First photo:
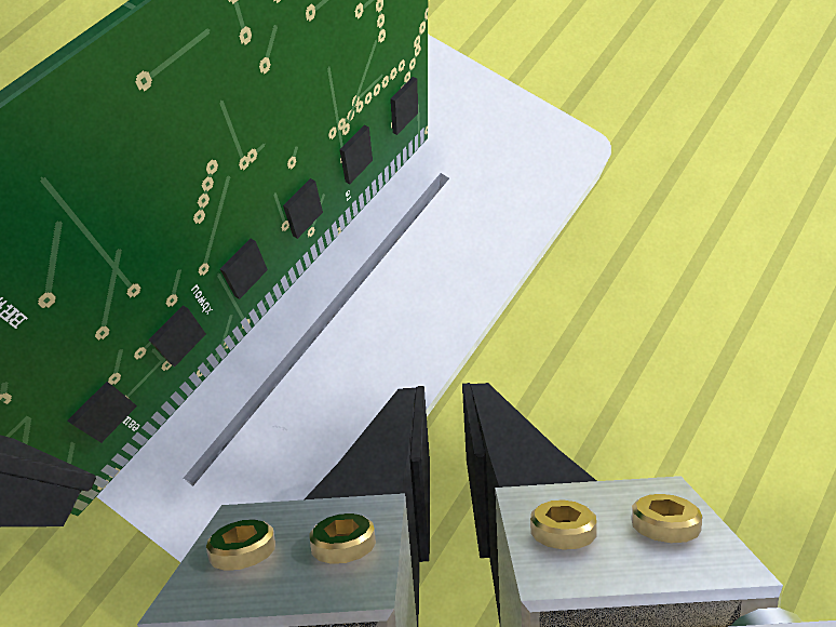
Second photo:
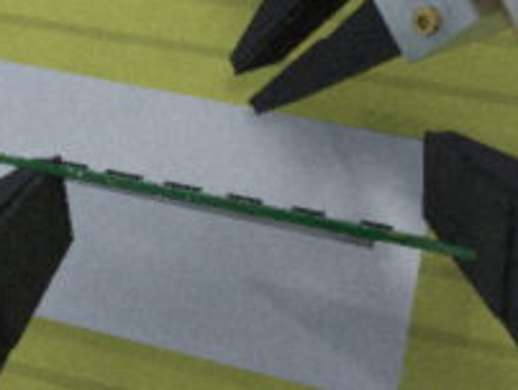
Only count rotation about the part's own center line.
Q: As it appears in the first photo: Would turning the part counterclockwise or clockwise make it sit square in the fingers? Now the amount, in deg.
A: Counterclockwise, 15 degrees
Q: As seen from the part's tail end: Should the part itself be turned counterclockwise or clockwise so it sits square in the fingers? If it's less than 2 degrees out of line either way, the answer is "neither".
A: Counterclockwise
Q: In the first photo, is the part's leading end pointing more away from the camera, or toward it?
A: Away
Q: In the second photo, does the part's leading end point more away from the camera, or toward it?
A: Away
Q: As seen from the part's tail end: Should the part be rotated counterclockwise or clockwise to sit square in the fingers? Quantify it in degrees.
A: Counterclockwise, 15 degrees
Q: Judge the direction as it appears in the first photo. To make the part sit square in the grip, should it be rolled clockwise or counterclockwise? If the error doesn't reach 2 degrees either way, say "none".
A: Counterclockwise
